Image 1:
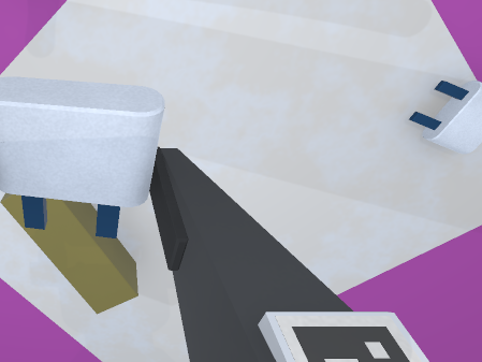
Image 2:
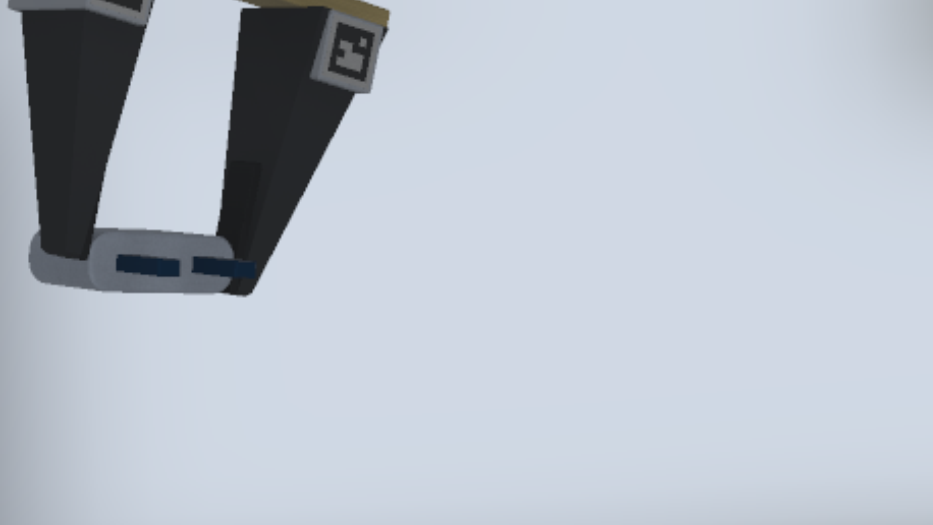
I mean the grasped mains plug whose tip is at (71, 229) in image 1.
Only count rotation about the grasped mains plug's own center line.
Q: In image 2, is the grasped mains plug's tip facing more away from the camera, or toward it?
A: toward

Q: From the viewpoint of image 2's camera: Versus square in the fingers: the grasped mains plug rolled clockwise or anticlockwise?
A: anticlockwise

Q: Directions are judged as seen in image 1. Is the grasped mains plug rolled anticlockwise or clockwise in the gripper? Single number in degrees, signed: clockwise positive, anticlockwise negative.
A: 9

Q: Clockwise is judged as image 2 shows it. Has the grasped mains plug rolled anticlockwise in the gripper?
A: yes

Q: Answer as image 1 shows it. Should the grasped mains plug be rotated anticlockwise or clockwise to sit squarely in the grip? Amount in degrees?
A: anticlockwise, 9 deg
